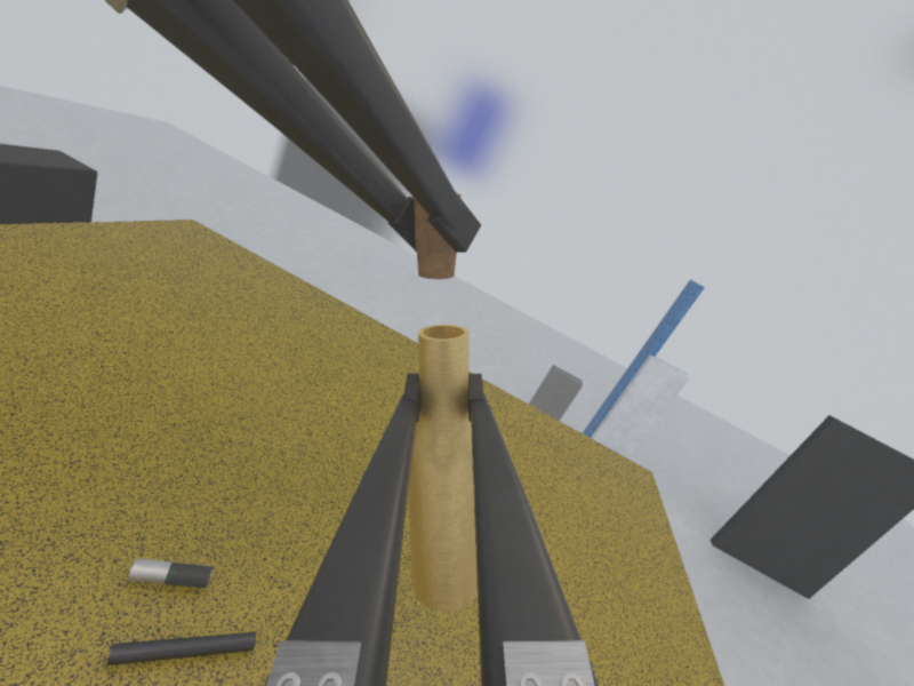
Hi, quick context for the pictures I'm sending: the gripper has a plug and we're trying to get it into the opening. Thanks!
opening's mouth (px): (443, 332)
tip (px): (436, 275)
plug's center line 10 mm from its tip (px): (436, 247)
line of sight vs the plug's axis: 77 deg
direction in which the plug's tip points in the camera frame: [-0.03, 0.93, 0.36]
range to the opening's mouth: 16.6 cm
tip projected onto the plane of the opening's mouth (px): (437, 331)

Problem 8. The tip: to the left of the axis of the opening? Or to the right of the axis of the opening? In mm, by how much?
2 mm left
